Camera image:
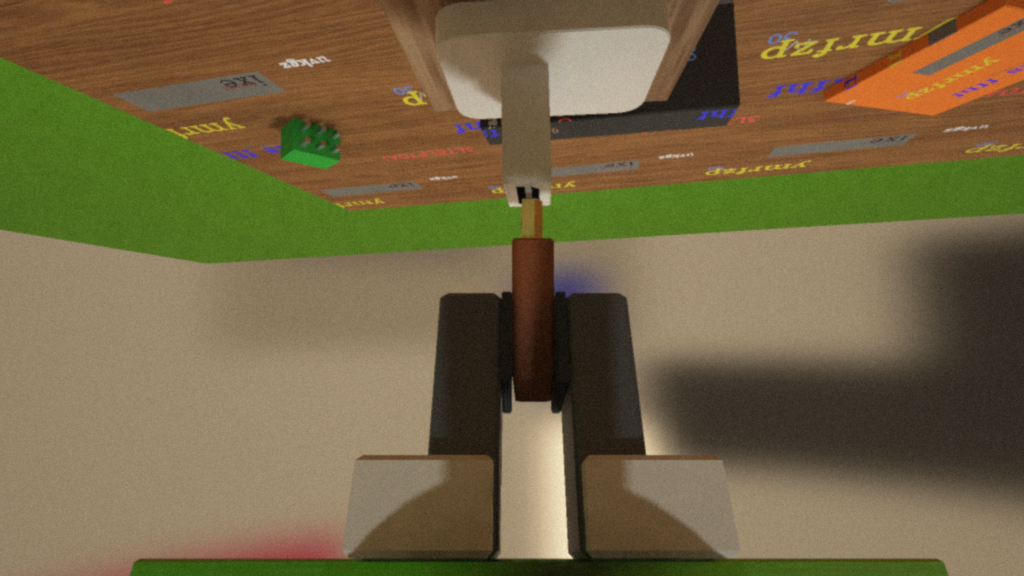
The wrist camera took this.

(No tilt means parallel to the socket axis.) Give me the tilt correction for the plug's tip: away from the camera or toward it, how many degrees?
Away from the camera, 2°

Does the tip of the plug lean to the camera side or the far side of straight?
It leans to the camera side, by 2°.

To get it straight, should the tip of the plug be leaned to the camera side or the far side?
Lean it 2° to the far side.
